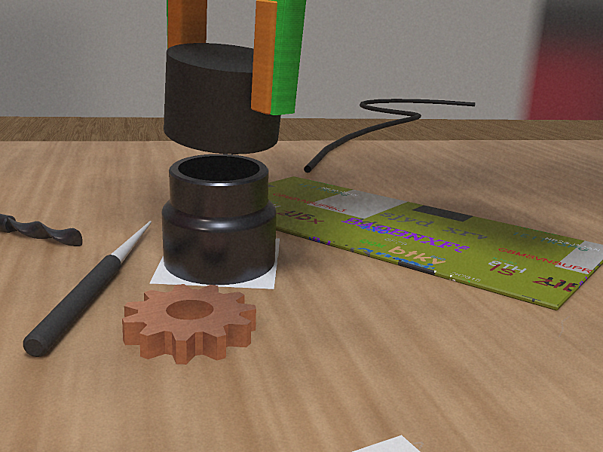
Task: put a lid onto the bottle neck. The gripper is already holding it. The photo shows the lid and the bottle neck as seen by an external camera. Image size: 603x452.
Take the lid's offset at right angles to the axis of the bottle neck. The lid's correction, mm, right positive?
-0.9 mm

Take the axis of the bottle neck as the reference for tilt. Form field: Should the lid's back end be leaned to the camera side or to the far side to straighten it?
The back end should be leaned 4° to the far side.

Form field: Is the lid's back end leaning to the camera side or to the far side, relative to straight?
The back end leans 4° to the camera side.

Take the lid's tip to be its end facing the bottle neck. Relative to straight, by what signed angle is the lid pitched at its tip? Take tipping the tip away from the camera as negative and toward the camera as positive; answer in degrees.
-4°

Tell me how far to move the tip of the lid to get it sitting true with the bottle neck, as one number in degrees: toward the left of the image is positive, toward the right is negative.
-4°

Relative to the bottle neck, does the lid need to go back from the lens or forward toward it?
Forward toward the lens, 4.3 mm.

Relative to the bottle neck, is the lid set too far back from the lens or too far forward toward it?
Too far back from the lens, 4.3 mm.
